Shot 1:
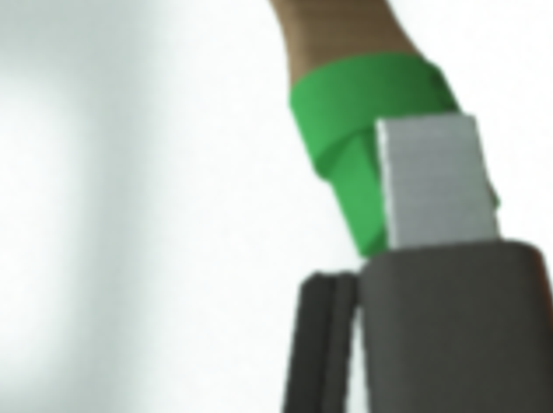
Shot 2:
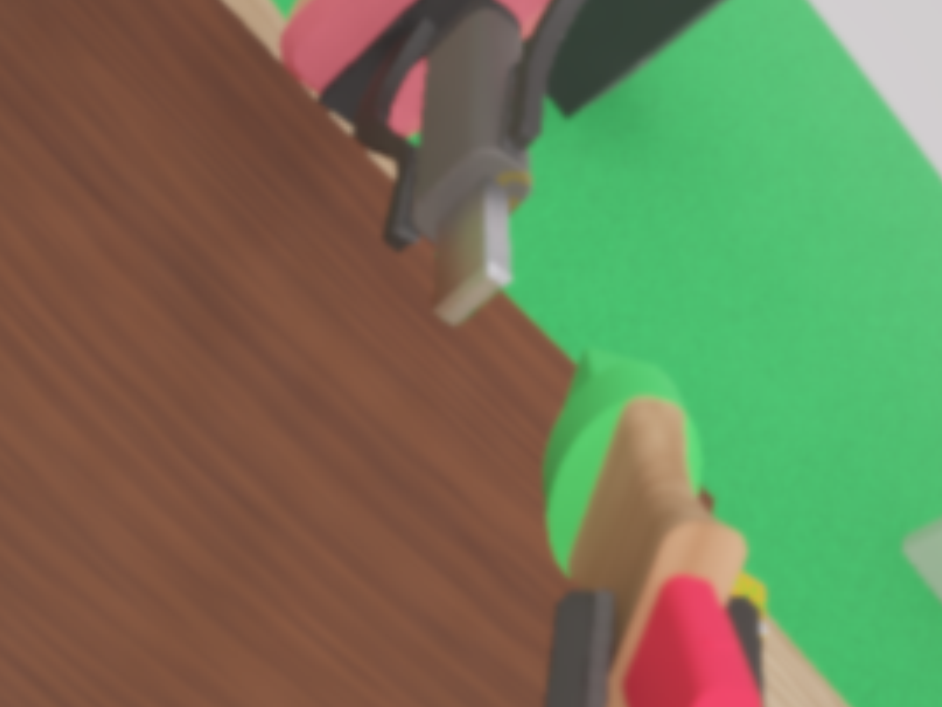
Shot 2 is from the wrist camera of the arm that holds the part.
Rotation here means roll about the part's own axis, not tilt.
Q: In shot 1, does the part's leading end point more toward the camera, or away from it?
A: Toward

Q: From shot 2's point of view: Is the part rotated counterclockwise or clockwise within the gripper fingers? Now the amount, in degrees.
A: 18.1° clockwise
